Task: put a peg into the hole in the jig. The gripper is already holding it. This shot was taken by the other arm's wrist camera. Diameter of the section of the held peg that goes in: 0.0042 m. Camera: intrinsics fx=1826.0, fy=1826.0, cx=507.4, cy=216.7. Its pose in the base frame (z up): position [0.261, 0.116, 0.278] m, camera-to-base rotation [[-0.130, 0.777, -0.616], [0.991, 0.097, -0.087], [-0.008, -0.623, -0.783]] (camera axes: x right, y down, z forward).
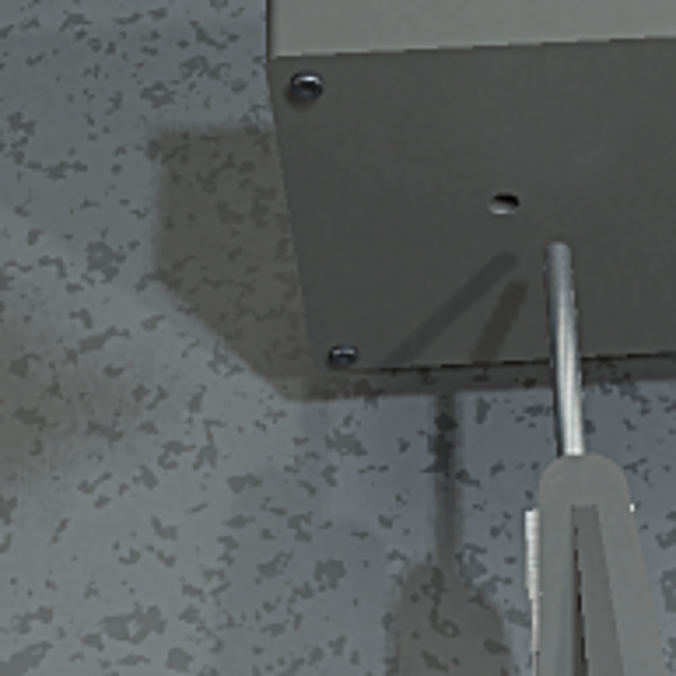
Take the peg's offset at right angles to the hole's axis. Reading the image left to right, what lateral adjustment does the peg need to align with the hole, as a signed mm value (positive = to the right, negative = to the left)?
-7.2 mm
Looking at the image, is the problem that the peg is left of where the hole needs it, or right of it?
It's right of it.
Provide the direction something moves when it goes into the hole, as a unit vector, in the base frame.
[-0.98, -0.19, 0.00]
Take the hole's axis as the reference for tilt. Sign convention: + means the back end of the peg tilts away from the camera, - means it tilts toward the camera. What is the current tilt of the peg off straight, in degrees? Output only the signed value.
-3
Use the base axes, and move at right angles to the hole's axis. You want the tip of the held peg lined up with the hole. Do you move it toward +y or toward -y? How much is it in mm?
-y, 7.3 mm
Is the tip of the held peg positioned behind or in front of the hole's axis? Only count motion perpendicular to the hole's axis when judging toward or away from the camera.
Behind
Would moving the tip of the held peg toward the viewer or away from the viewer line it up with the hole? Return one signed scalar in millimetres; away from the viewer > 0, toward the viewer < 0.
-3.7
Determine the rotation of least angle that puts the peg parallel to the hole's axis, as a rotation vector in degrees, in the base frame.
[-1, 3, 1]
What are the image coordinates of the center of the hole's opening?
(504, 204)
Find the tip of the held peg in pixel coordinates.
(556, 251)
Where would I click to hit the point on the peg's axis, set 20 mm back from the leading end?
(564, 358)
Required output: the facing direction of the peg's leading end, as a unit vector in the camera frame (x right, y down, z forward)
[-0.04, -0.75, 0.66]
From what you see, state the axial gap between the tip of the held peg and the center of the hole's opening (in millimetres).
7.1 mm
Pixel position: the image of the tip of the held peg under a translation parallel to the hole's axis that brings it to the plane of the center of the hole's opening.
(552, 215)
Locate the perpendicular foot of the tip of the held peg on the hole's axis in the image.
(506, 240)
